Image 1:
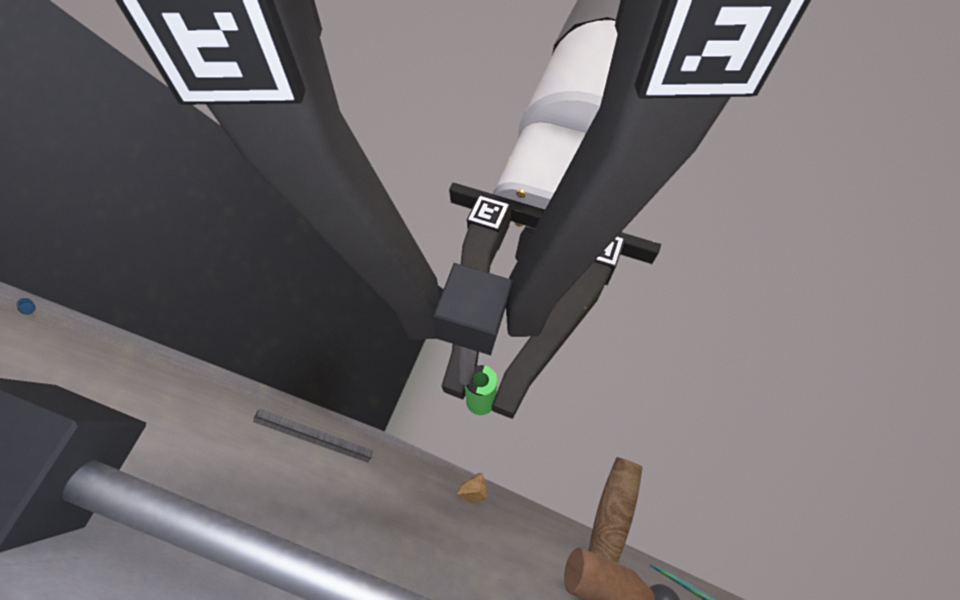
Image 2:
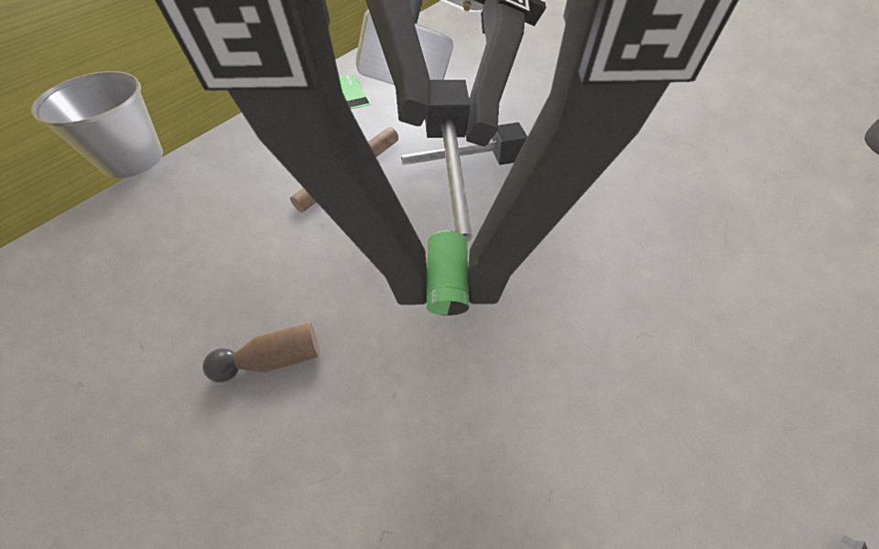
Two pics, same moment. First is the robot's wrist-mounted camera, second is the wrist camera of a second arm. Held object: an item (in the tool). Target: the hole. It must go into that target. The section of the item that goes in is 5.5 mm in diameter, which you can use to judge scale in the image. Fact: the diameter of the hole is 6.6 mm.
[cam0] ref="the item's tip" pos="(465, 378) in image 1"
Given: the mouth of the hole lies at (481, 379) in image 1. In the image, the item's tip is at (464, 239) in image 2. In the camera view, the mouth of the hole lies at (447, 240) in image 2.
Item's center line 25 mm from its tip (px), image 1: (467, 358)
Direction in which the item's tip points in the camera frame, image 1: [-0.06, 0.44, 0.90]
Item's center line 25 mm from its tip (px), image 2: (456, 183)
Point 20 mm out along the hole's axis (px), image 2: (447, 190)
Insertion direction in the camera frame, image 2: [-0.01, 0.91, -0.42]
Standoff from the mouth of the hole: 2 mm
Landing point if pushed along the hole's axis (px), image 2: (464, 243)
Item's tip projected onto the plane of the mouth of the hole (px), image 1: (465, 380)

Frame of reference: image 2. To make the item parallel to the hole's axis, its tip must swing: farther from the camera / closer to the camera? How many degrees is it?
5 degrees farther

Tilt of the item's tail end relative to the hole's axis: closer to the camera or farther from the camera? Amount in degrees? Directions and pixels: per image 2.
5 degrees farther

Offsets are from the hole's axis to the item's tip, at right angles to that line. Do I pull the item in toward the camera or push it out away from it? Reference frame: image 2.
Pull it in toward the camera, 3 mm.

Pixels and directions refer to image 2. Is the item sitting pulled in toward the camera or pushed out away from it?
Pushed out away from the camera, 3 mm.

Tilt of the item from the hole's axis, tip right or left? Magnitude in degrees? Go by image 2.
6 degrees right

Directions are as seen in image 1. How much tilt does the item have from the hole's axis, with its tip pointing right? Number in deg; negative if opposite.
-3

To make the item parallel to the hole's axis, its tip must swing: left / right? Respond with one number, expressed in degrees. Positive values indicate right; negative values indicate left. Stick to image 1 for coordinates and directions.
+3

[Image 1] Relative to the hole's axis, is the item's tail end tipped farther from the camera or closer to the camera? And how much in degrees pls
7 degrees closer

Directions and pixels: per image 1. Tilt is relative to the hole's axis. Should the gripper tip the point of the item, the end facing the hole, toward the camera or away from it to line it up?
Toward the camera
